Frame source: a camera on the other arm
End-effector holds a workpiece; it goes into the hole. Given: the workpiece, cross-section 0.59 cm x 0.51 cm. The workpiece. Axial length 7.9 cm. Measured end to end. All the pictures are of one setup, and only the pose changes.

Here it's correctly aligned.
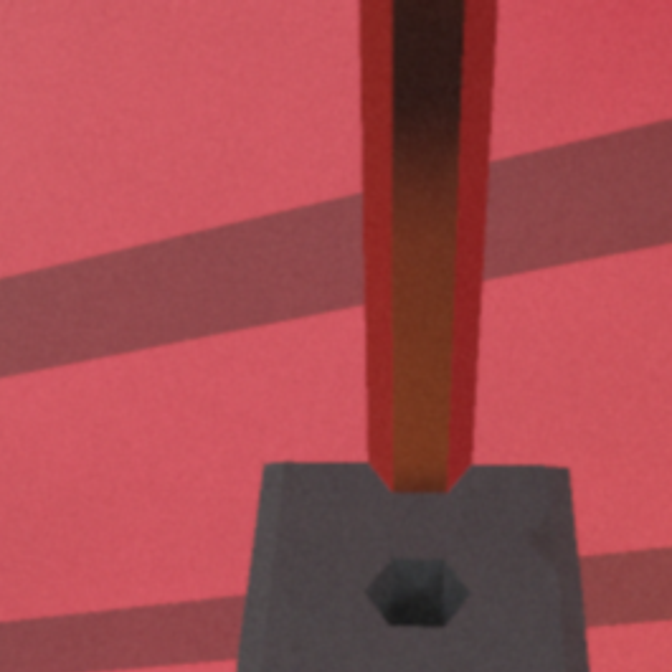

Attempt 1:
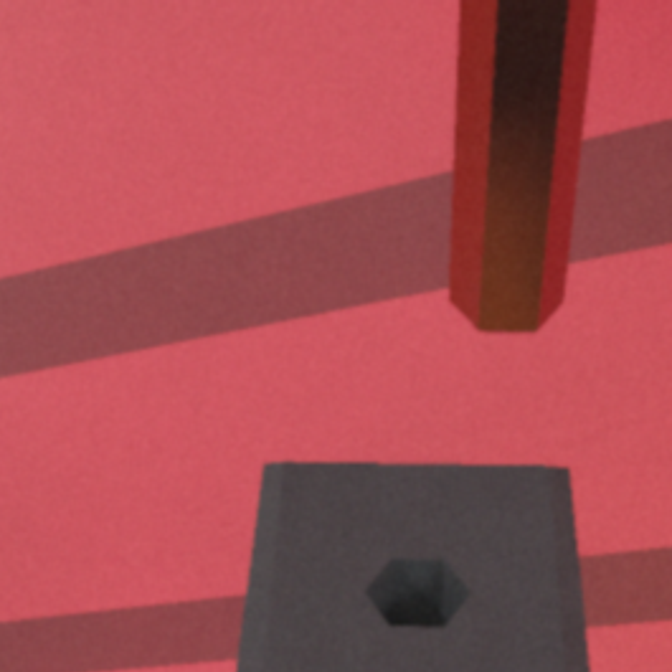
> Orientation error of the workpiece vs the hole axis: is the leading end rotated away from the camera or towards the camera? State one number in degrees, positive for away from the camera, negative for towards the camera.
0
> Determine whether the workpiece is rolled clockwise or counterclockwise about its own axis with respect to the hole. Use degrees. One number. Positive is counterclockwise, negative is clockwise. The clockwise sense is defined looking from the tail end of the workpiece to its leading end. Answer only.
0
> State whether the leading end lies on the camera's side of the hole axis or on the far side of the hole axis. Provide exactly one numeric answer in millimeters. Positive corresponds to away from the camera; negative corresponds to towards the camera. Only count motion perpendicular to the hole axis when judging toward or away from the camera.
+1.1
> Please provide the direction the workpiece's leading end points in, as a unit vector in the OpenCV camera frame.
[-0.01, 0.68, 0.74]

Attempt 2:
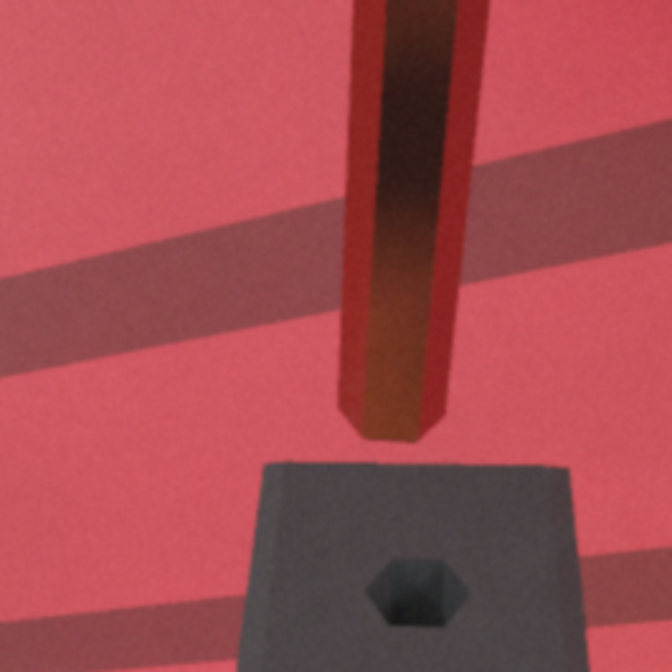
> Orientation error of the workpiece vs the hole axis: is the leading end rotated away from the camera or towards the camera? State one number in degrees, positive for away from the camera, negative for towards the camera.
-2
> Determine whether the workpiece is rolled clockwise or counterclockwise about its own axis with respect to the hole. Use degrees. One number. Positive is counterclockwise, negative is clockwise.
-1
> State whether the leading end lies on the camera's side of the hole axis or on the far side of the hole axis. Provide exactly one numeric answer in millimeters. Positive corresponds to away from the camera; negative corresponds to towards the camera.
+0.1
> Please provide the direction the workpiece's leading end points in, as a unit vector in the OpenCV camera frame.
[-0.07, 0.71, 0.70]

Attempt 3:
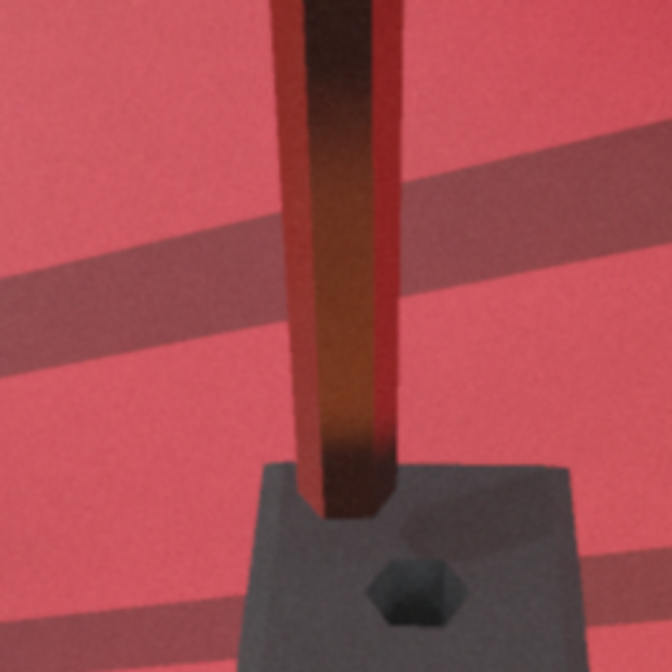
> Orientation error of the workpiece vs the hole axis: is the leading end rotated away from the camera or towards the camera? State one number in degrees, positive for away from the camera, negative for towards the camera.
0
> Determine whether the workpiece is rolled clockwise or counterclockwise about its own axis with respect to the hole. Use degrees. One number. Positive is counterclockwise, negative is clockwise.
+4
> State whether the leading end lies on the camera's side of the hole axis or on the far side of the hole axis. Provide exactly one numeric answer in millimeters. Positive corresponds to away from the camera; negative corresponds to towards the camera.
+2.5
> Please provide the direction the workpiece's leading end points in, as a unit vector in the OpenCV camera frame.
[-0.02, 0.67, 0.74]

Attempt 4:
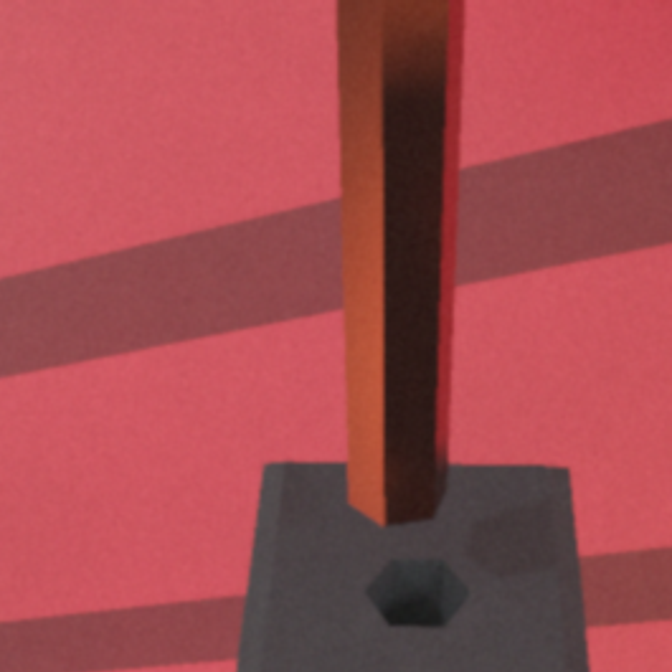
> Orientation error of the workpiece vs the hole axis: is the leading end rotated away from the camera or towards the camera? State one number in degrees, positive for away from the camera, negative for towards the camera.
-4
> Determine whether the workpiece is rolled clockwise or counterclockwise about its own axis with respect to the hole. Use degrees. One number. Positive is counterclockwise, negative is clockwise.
+15
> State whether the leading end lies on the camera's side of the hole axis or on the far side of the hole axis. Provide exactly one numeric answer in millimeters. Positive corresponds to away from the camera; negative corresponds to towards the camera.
+0.7
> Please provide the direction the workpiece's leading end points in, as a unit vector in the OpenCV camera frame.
[-0.01, 0.73, 0.68]

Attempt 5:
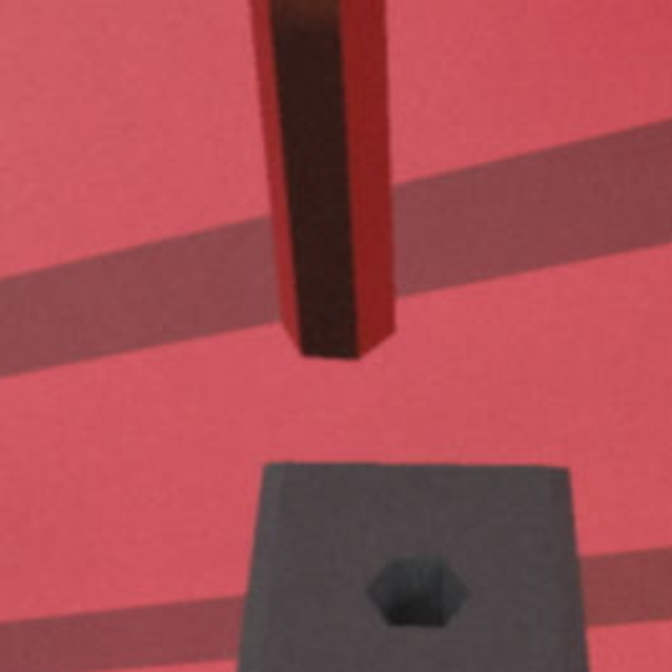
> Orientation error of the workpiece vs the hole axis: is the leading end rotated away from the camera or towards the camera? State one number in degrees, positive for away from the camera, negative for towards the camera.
-1
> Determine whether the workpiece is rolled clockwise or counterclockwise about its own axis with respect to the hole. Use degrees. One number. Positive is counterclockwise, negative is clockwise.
-7
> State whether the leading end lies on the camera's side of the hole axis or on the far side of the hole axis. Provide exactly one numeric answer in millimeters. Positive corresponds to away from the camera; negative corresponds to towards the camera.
-0.2
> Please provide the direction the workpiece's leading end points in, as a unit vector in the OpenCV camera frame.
[0.02, 0.69, 0.72]

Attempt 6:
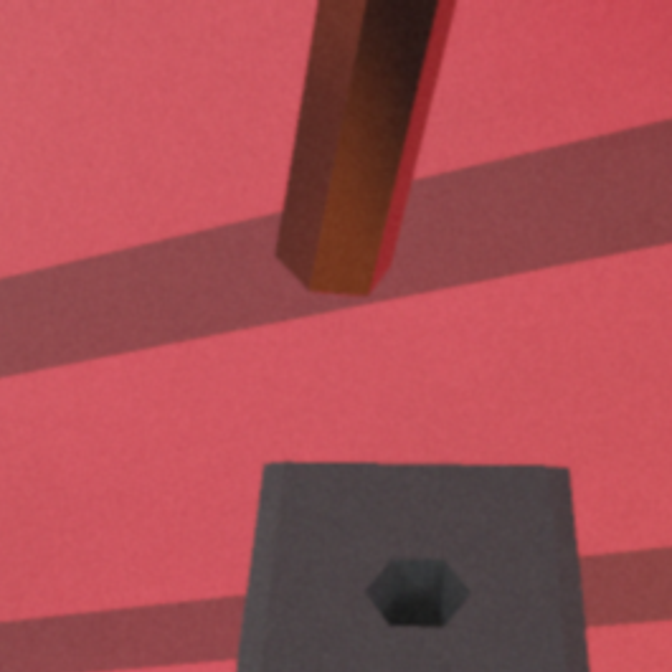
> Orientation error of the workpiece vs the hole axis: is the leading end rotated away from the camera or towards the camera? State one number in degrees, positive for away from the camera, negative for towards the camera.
+4
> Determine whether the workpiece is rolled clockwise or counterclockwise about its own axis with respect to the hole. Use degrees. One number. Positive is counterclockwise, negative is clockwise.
+9
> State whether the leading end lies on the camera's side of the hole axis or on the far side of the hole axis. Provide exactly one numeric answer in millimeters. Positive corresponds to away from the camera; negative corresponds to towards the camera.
+1.0
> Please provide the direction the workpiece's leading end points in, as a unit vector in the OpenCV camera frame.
[-0.21, 0.62, 0.76]

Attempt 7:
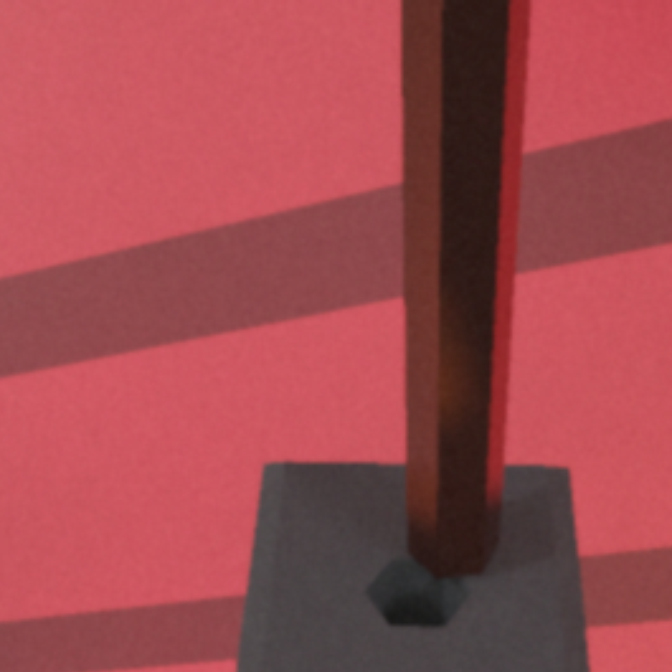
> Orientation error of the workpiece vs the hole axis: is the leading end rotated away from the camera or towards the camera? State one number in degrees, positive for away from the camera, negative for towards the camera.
0
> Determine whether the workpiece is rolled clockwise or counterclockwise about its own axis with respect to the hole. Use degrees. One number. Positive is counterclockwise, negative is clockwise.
+8
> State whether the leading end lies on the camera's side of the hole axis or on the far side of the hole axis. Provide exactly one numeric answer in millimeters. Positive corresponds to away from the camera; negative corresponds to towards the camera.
+3.4
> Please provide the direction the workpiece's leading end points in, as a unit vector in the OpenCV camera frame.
[0.01, 0.67, 0.74]
